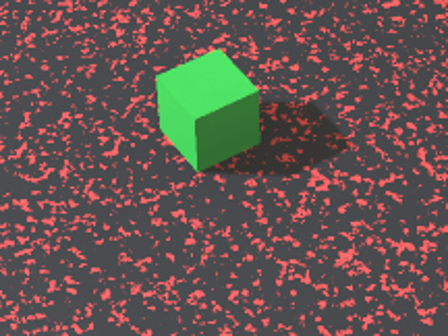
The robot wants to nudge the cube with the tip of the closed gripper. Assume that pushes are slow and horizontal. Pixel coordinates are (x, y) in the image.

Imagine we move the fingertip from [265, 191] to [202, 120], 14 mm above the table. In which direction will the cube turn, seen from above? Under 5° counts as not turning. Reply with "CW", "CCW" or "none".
CW
